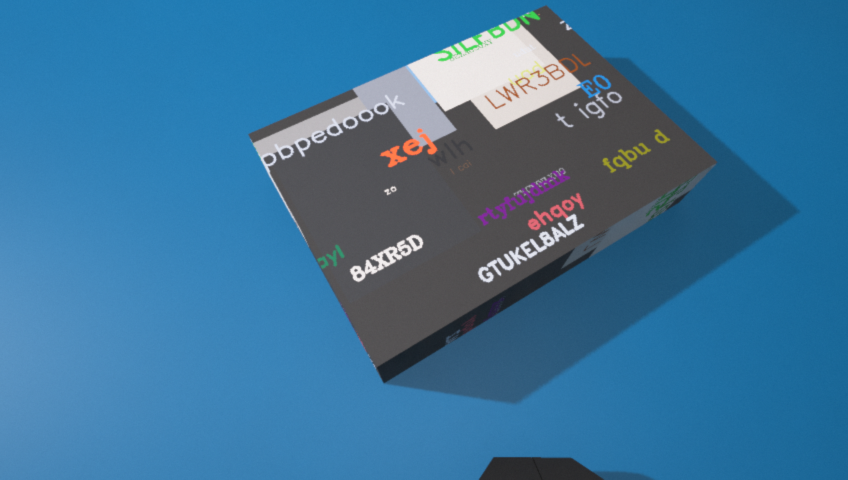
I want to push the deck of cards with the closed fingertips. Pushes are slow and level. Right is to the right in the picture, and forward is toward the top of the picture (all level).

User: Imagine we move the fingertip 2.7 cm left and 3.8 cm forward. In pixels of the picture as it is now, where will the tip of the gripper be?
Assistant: [392, 277]

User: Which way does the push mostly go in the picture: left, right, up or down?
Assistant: up

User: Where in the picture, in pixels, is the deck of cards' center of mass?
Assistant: [475, 170]

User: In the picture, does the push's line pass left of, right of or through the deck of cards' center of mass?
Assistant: Left of it

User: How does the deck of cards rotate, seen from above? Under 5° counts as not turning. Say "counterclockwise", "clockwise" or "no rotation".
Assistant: clockwise
